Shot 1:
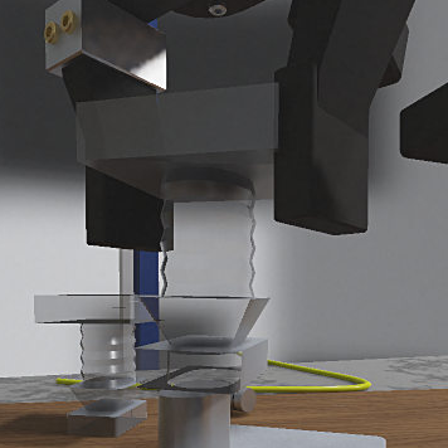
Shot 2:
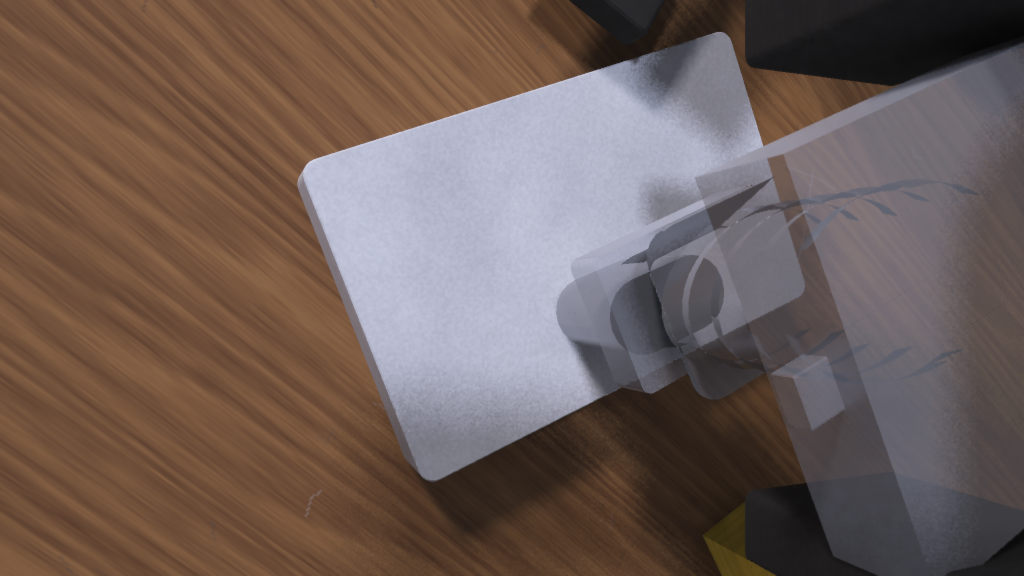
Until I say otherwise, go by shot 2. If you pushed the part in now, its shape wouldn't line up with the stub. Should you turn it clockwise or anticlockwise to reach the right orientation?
Turn it clockwise.
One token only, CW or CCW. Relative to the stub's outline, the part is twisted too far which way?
CCW
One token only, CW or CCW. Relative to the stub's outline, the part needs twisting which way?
CW
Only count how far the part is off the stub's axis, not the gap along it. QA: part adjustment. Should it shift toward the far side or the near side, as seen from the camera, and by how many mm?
Far side, 1.3 mm
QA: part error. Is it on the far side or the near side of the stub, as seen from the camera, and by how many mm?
Near side, 1.3 mm
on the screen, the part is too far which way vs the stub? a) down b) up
b
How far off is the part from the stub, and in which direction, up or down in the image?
3.1 mm up
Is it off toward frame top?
Yes
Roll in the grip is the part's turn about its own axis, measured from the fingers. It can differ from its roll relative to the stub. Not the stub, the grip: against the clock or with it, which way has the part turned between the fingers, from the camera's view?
against
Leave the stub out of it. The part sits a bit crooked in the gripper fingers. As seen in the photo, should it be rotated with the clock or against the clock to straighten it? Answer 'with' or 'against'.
with
